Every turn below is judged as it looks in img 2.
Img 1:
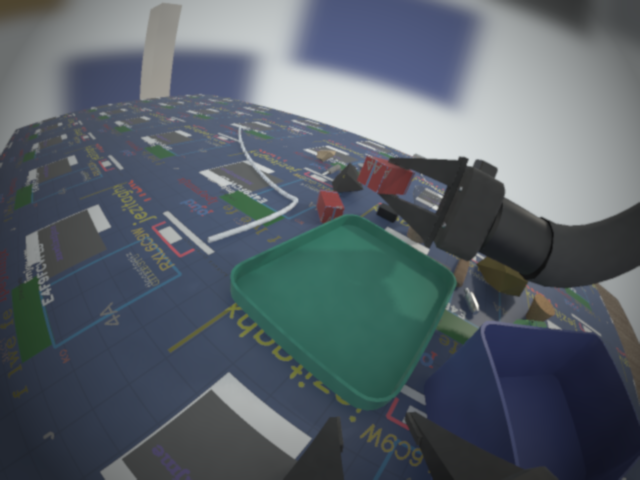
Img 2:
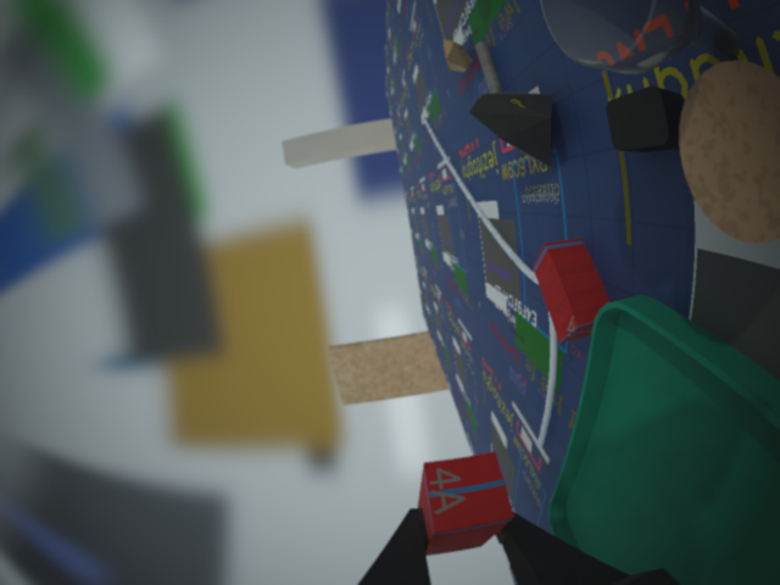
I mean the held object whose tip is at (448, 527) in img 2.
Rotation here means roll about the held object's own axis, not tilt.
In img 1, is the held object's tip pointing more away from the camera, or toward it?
Toward

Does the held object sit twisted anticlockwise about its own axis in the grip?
Yes
